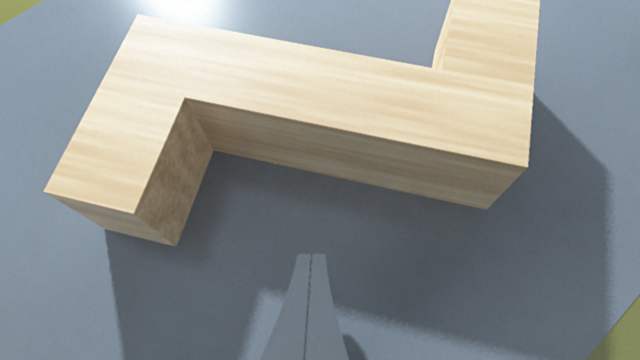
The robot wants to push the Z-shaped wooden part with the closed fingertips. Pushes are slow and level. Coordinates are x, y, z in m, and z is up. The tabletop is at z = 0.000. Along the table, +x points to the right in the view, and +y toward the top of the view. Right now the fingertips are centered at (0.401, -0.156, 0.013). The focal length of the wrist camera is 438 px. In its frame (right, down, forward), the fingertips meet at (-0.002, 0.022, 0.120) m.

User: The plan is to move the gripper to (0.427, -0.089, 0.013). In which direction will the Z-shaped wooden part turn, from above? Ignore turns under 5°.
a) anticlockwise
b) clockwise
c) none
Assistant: a
